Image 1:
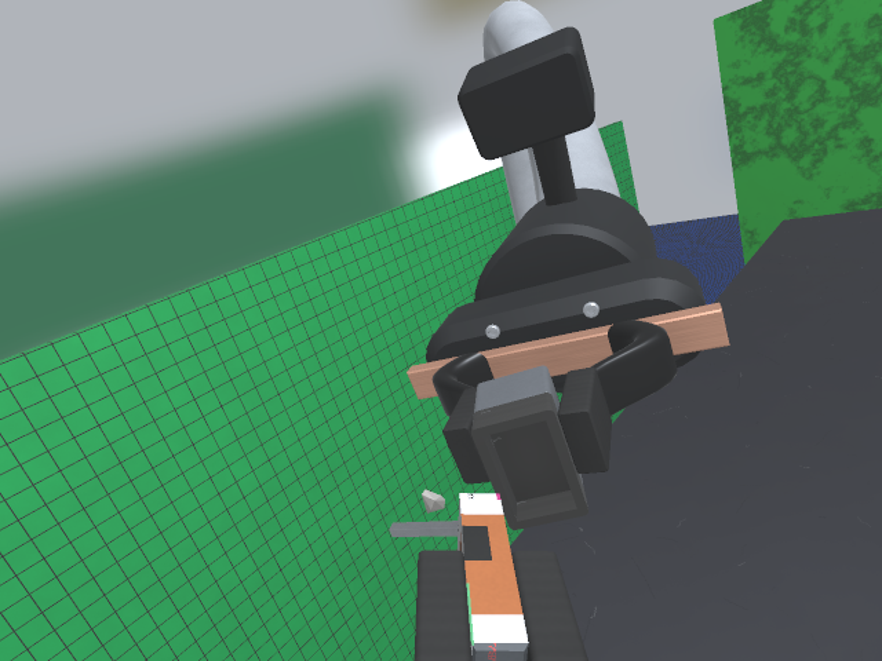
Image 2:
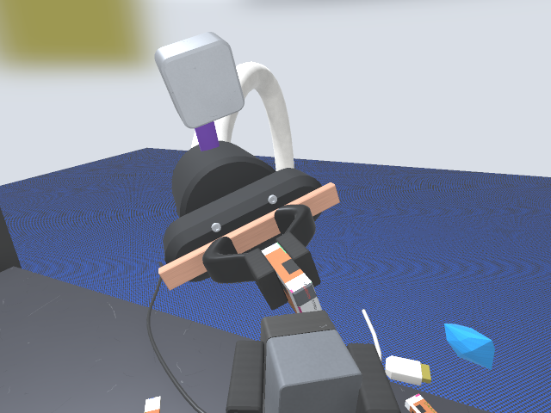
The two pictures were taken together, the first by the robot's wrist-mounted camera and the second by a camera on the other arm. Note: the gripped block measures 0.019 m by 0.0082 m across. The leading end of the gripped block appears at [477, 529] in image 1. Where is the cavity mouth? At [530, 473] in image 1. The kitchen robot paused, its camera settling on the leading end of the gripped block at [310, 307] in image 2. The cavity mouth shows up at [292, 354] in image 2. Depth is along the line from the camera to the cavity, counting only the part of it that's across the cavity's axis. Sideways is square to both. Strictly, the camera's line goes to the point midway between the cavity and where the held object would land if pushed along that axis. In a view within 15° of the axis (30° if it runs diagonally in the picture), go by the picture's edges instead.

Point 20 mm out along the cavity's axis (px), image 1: [534, 533]
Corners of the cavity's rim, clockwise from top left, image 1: [483, 436], [545, 420], [577, 508], [517, 521]
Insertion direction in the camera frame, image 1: [0.12, -0.36, 0.92]
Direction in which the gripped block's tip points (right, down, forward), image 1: [-0.01, -0.33, 0.94]
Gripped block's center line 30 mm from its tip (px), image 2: [280, 268]
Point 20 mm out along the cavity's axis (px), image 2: [277, 314]
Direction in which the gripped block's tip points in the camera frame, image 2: [0.35, 0.32, -0.88]
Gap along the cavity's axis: 18.4 mm
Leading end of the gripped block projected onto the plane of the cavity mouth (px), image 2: [328, 343]
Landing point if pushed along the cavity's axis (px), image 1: [481, 475]
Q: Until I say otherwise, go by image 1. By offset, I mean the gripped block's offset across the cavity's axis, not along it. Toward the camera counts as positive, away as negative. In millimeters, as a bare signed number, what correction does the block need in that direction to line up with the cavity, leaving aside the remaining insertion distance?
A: 1.2
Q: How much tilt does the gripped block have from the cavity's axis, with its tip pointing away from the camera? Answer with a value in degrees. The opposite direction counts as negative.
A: 2
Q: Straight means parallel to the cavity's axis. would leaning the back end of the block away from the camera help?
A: yes
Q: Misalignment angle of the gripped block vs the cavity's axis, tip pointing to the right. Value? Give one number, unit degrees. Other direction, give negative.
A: -8
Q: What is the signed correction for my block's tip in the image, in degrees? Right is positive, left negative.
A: 8°
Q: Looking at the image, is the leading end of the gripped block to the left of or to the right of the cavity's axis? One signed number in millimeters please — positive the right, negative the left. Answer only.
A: -11.9
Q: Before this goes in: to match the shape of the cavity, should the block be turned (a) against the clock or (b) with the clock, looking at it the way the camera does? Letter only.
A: a
